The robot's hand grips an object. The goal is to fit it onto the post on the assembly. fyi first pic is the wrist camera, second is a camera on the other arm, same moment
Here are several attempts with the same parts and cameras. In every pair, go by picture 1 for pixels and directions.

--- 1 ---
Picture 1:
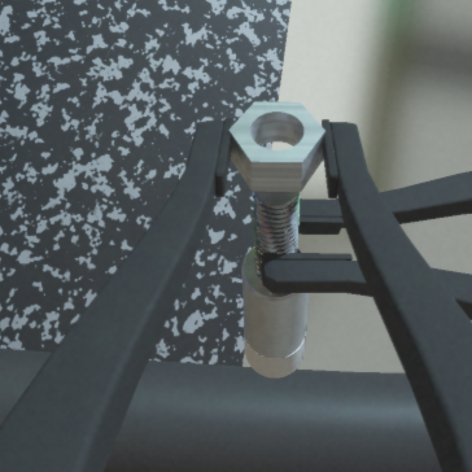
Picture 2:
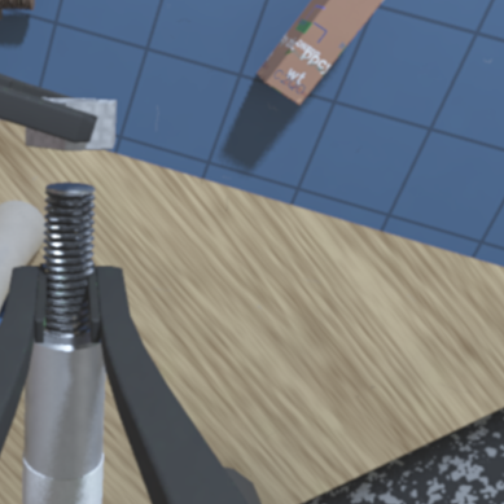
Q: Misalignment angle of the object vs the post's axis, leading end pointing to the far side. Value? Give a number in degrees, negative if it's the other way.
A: 0
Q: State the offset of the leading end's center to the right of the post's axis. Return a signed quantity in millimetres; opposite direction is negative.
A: 0.0
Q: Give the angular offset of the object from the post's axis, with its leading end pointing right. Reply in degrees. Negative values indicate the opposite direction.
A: 0
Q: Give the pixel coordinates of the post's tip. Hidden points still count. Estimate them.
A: (276, 187)

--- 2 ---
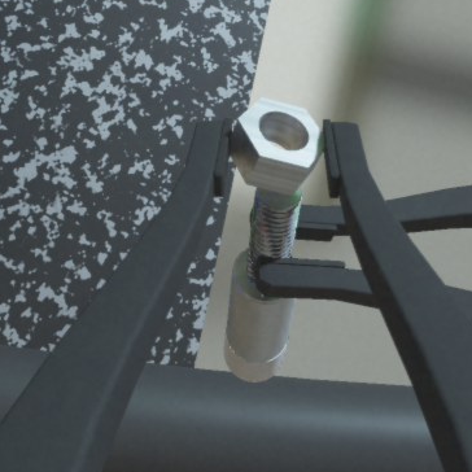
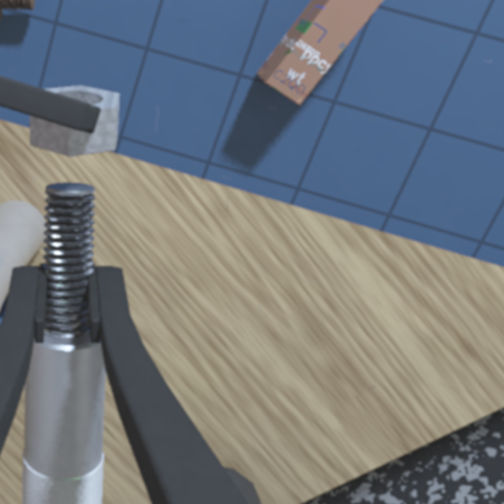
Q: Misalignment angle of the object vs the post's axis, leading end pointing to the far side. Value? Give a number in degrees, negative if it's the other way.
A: -2
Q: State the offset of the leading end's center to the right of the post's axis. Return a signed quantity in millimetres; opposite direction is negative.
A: -2.8
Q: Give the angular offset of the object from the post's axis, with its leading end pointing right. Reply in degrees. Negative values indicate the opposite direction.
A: -14
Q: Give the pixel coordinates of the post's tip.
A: (278, 190)

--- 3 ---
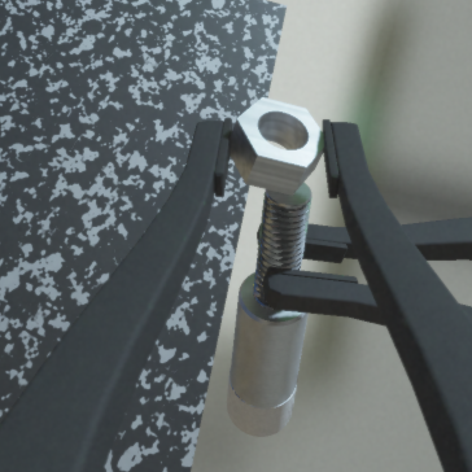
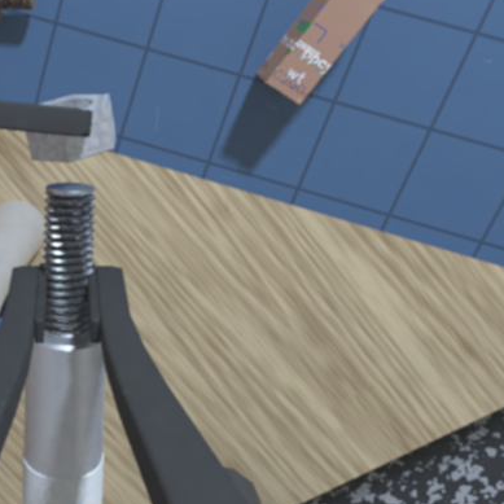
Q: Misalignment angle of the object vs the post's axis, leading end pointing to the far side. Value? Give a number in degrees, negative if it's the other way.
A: 10
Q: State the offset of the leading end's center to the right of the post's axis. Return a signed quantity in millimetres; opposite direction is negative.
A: -4.5
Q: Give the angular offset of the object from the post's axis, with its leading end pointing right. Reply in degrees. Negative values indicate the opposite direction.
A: -13
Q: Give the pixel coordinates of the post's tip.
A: (288, 190)

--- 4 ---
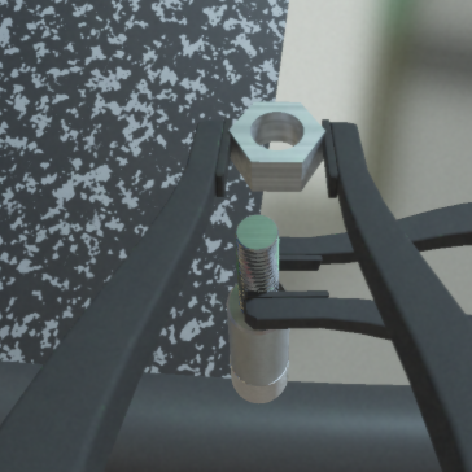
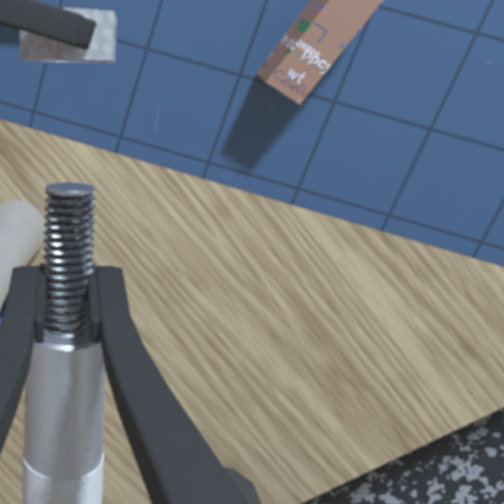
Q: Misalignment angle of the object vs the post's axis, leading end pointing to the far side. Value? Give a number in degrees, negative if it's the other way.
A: 0
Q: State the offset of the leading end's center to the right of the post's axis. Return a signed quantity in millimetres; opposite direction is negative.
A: 4.2
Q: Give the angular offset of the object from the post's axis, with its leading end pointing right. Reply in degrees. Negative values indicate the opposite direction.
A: 0
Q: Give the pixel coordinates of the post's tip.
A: (257, 231)

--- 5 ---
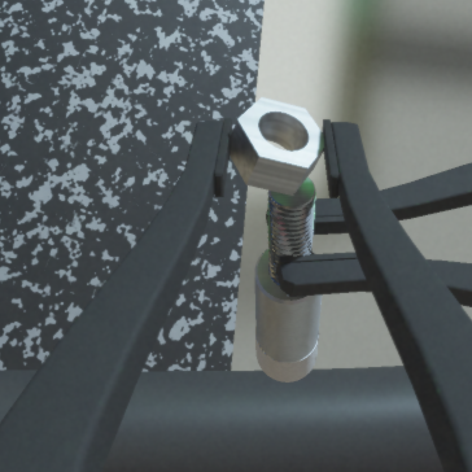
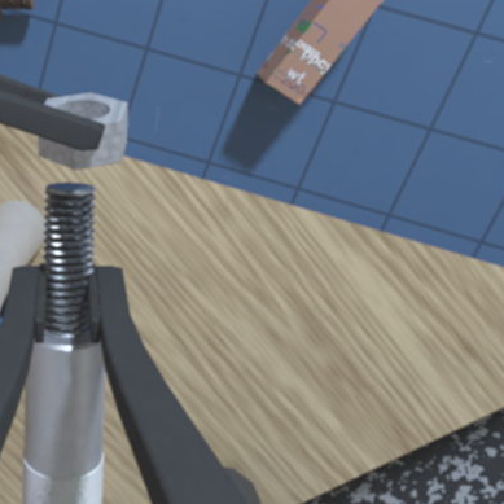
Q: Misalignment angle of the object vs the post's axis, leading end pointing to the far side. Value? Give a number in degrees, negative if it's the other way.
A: -1
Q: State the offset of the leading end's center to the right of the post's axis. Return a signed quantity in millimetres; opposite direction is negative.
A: -4.6
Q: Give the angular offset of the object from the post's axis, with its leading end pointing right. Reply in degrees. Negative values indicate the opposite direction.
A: -18
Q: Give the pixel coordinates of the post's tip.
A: (292, 188)

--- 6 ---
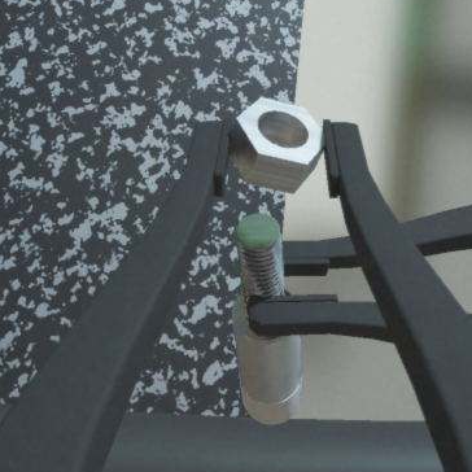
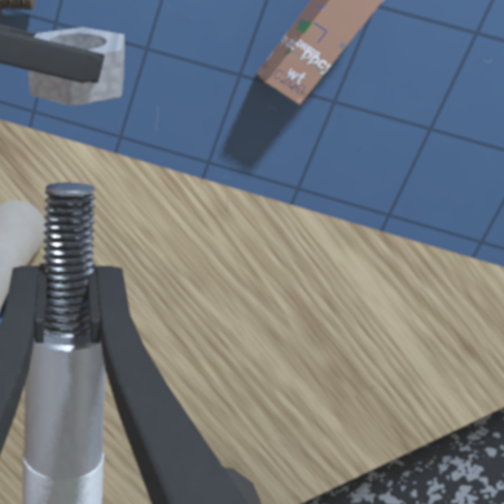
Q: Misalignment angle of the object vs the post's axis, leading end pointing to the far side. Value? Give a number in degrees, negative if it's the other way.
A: 2
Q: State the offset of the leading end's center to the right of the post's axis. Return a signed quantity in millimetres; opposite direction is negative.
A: 3.7
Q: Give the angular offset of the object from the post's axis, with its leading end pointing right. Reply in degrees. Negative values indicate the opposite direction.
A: -19
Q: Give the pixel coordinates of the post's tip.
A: (257, 230)
